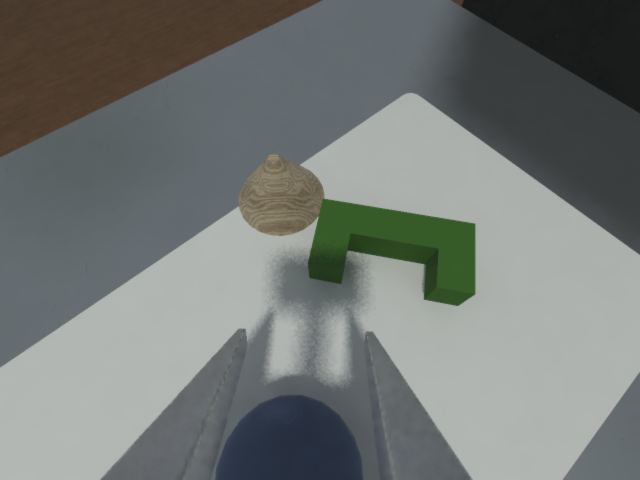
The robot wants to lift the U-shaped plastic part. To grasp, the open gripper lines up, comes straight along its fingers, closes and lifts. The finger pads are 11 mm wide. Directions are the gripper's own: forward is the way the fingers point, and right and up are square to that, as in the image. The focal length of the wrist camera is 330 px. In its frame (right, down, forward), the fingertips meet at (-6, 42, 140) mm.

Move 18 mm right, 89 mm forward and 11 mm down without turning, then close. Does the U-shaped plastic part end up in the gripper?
Yes

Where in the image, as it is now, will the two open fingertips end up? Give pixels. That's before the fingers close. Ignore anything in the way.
(303, 261) and (376, 263)

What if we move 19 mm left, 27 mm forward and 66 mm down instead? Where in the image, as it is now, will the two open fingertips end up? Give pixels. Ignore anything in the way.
(233, 392) and (319, 394)

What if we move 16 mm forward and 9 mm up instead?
(253, 297) and (362, 299)

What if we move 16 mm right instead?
(284, 337) and (402, 340)

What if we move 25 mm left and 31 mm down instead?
(200, 389) and (307, 391)

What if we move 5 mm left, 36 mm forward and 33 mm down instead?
(257, 339) and (345, 341)

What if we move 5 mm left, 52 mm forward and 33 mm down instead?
(261, 322) and (343, 323)

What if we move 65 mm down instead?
(257, 438) and (356, 441)
